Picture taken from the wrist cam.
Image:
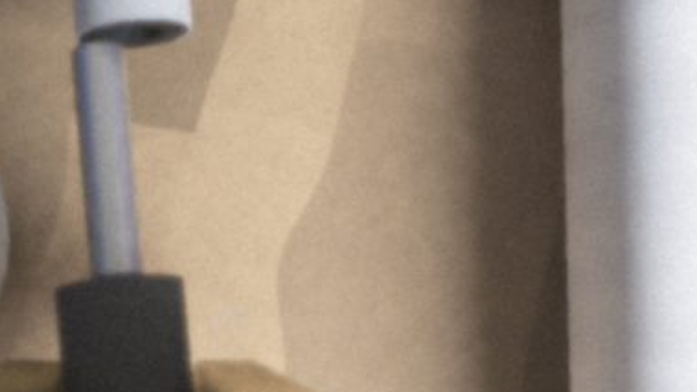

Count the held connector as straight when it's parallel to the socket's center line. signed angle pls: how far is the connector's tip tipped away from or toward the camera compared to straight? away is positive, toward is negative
+4°
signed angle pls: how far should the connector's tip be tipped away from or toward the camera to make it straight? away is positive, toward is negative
-4°
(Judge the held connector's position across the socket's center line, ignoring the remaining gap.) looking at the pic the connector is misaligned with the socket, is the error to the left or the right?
to the left
